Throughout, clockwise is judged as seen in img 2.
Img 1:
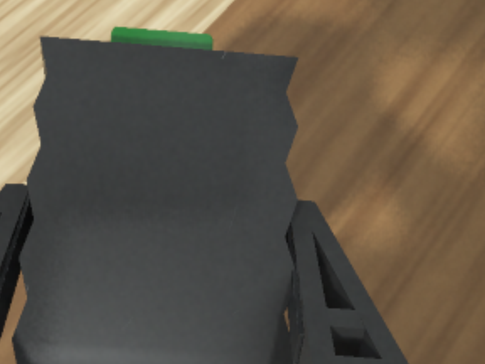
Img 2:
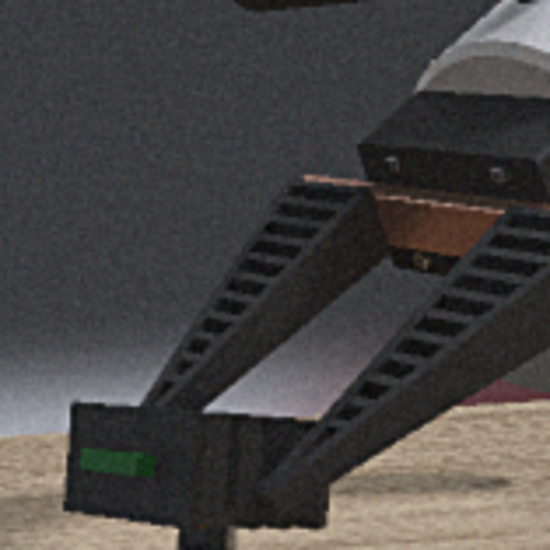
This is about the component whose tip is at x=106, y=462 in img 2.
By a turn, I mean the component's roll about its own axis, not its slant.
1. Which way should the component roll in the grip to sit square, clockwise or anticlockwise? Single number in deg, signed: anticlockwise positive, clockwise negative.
-10
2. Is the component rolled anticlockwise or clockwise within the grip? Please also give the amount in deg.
anticlockwise, 10 deg
